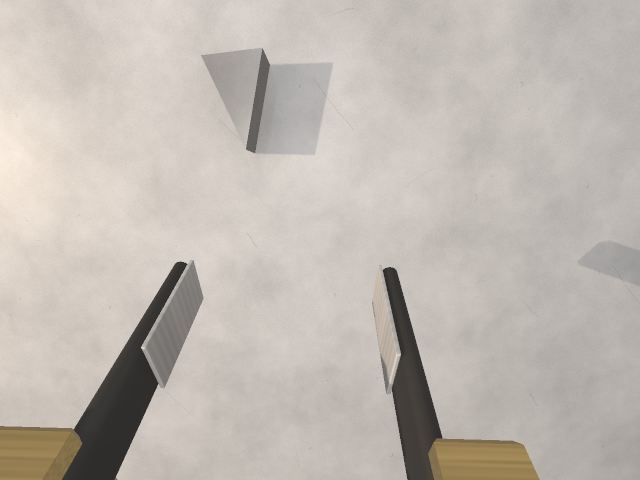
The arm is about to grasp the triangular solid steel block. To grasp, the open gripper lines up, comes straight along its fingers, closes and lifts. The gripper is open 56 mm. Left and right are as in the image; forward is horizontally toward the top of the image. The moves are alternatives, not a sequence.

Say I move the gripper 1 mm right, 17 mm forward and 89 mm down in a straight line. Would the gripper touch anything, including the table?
No.

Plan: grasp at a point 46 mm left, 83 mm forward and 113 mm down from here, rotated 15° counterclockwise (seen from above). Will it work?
Yes.

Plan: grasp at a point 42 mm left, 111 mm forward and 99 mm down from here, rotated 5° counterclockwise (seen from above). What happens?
It slips out of the fingers as they lift.

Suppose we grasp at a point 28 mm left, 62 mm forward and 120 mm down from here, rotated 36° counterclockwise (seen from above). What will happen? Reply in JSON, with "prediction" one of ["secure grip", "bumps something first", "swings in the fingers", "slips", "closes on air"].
{"prediction": "secure grip"}

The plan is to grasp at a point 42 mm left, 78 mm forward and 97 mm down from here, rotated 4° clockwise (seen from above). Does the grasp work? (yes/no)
no

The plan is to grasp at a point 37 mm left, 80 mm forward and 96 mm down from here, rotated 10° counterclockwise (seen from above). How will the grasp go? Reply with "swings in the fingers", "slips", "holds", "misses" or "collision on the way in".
misses

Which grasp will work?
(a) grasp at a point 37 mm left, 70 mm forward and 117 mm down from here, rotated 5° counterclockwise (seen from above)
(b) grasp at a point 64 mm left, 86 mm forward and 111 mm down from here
(a)

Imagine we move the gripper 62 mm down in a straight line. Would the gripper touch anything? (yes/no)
no

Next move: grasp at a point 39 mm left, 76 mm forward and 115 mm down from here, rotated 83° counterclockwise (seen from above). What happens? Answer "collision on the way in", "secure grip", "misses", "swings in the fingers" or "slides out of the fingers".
collision on the way in

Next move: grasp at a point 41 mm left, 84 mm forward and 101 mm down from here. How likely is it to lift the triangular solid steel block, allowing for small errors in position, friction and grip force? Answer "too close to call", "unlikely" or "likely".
unlikely

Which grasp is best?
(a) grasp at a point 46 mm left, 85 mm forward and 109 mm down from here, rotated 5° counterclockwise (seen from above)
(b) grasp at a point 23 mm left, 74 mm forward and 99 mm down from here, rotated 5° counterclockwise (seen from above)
(a)

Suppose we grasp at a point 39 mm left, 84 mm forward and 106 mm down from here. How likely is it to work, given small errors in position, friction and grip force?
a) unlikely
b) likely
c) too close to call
c
